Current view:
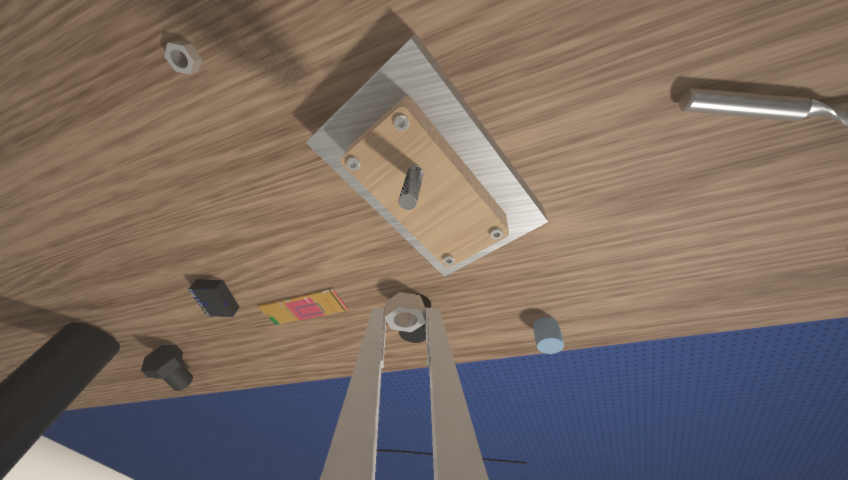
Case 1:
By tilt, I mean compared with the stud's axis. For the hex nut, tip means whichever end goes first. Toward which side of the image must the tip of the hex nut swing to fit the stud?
Right
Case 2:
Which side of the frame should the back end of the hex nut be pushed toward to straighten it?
Left
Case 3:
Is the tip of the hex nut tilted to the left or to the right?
The tip is tilted to the left.
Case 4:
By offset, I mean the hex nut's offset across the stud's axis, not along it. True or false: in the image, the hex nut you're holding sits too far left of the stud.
False
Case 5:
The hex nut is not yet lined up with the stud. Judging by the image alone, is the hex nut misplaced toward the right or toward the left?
Toward the right
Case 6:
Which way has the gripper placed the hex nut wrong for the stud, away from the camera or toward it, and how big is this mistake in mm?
Away from the camera, 19.5 mm.
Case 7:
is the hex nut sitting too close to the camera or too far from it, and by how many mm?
too far from the camera, 19.5 mm
